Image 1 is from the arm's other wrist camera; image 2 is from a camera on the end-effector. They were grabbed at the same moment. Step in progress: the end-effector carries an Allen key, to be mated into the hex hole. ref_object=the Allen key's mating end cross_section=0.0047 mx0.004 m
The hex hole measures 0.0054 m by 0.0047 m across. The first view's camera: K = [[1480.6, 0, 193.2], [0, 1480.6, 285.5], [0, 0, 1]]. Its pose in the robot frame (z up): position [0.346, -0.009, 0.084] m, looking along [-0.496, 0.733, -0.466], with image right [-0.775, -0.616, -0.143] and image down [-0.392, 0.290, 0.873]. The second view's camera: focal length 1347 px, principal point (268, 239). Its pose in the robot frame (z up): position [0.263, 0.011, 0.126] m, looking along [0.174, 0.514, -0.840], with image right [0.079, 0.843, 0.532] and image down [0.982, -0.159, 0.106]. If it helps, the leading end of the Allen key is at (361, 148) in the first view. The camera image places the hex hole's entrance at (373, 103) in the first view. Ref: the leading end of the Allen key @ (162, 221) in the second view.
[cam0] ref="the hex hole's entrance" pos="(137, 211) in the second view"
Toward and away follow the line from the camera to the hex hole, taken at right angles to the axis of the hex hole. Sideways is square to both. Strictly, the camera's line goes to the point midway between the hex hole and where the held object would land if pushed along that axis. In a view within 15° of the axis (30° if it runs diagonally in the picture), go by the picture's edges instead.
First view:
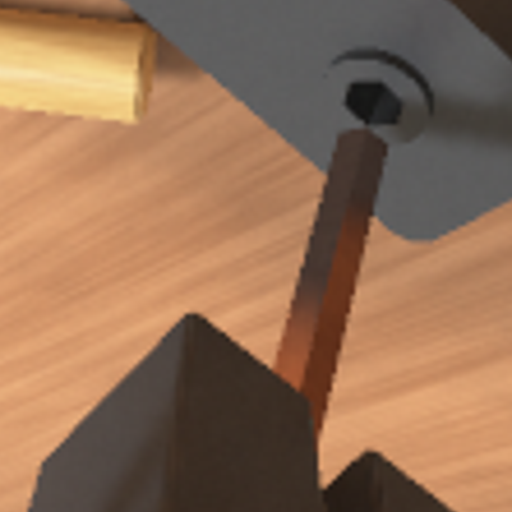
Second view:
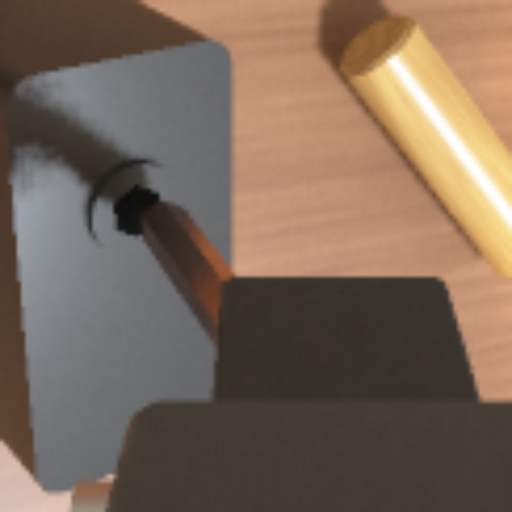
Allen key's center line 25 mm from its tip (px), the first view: (304, 366)
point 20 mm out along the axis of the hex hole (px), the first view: (288, 284)
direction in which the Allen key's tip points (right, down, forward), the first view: [0.23, -0.65, 0.72]
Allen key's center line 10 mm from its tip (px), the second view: (196, 269)
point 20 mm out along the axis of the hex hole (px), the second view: (254, 300)
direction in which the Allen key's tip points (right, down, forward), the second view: [-0.35, -0.41, 0.84]
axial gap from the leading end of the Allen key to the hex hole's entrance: 4.5 mm
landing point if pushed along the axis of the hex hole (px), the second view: (138, 203)
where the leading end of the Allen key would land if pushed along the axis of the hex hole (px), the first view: (378, 110)

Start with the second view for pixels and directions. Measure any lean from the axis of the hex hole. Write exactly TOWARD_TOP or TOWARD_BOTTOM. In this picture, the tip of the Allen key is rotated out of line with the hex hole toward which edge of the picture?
TOWARD_TOP

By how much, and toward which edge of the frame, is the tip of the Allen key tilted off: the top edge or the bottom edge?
8° toward the top edge

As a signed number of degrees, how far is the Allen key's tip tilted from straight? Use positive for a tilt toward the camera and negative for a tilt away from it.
-10°

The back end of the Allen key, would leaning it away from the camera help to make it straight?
Yes

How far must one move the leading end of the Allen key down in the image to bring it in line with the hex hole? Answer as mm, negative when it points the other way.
0.6

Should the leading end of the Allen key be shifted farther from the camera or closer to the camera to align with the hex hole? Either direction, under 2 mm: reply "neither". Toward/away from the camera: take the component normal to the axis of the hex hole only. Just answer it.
neither

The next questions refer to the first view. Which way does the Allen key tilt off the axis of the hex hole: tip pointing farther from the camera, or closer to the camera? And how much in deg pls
farther, 11°
